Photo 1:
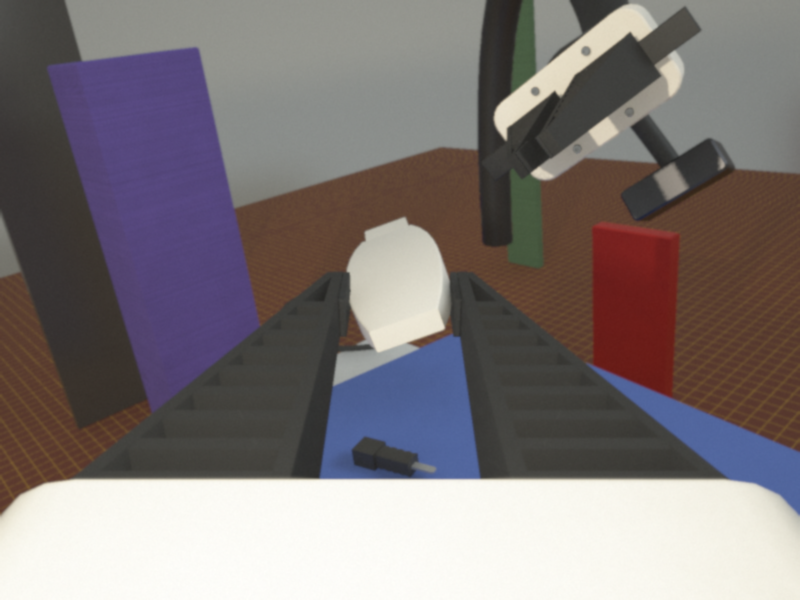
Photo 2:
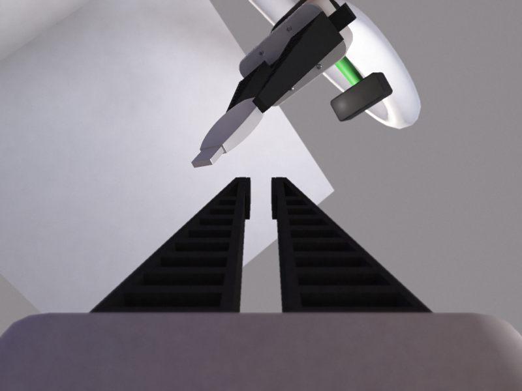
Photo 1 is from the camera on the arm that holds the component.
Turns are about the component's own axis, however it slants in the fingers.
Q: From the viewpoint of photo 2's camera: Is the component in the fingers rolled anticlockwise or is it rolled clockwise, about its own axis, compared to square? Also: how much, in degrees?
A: clockwise, 19°
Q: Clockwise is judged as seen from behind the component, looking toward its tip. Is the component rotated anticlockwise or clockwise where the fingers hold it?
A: anticlockwise
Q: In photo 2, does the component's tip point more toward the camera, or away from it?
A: toward
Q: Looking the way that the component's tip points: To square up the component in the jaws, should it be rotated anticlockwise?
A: no
